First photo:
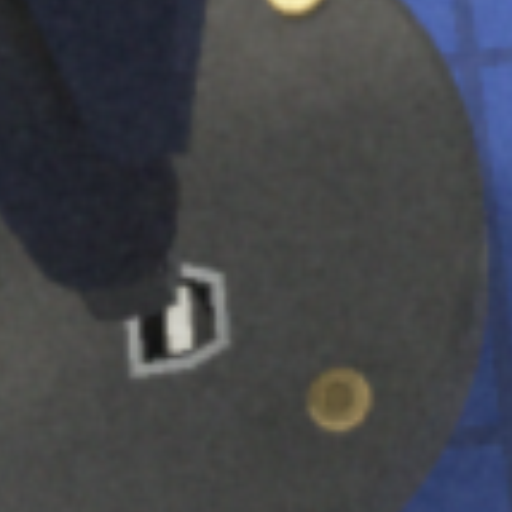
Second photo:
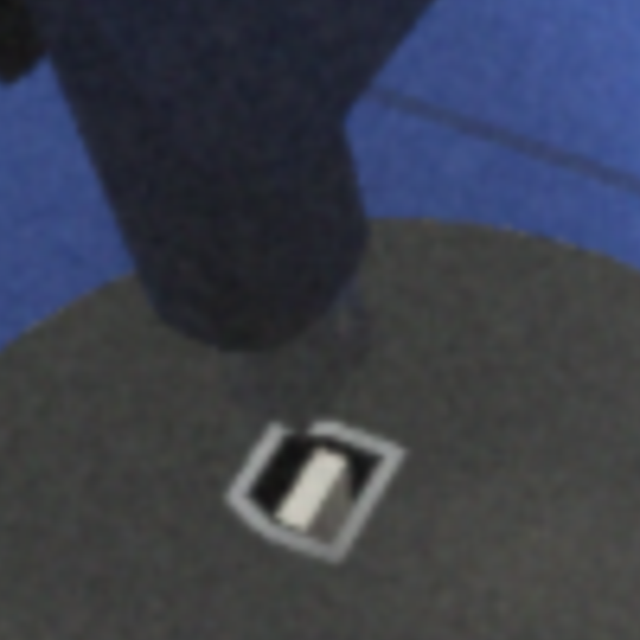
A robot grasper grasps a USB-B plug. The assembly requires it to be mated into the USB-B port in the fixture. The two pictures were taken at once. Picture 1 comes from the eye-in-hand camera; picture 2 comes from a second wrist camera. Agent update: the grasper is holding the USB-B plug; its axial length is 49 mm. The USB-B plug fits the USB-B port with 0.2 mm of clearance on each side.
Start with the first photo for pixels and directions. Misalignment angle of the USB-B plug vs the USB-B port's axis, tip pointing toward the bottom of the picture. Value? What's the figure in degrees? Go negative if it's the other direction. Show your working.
Tip at [140, 278]
30 mm back along its center line: [43, 104]
If it were straight, that would be at [22, 153]
The difference has a component of 49.0 px toward the top of the picture
At about 13.48 px/mm, that's 49.0 / 13.48 = 3.6 mm
Its rear end leans asin(3.6 / 30) = 7° that way, so its tip points toward the bottom of the picture
Answer: 7
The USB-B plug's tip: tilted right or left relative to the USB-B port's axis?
Left
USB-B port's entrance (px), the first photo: [176, 317]
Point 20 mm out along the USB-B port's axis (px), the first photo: [117, 255]
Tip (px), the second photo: [294, 371]
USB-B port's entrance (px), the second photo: [310, 482]
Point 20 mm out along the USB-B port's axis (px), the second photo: [286, 300]
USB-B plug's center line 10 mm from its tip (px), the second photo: [265, 281]
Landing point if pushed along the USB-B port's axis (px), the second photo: [310, 483]
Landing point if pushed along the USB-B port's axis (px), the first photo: [176, 316]
